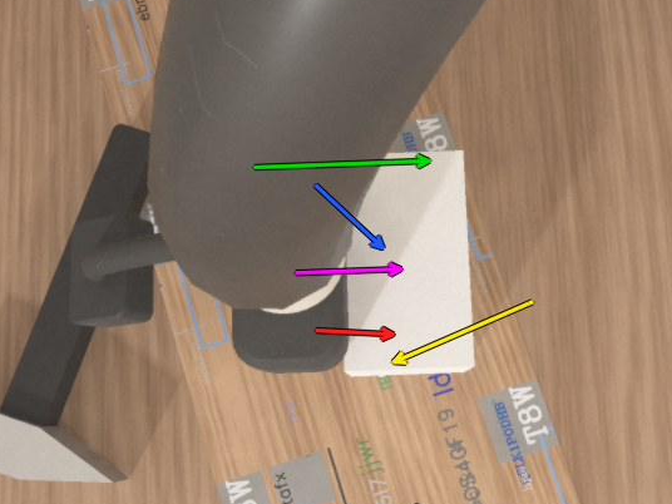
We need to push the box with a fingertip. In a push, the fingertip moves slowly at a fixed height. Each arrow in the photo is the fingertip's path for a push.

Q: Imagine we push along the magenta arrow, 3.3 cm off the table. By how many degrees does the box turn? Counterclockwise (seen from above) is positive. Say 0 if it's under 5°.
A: 0
